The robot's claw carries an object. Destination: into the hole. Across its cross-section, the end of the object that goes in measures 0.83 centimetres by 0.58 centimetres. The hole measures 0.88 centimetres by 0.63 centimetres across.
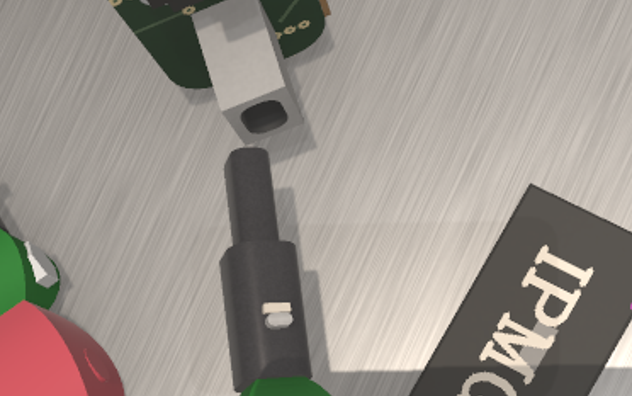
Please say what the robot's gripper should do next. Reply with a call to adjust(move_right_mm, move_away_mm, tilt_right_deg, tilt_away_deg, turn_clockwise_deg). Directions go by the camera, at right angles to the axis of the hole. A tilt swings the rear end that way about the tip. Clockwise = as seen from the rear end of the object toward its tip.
adjust(4.4, -0.4, 10, -1, -29)

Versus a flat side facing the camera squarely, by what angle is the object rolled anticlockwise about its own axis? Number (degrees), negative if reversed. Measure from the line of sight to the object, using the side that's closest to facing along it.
-16
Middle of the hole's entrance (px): [264, 117]
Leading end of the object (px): [245, 159]
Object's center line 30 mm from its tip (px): [270, 362]
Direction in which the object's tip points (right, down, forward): [-0.13, -0.98, 0.13]
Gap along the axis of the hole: 5 mm
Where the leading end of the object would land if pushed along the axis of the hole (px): [236, 128]
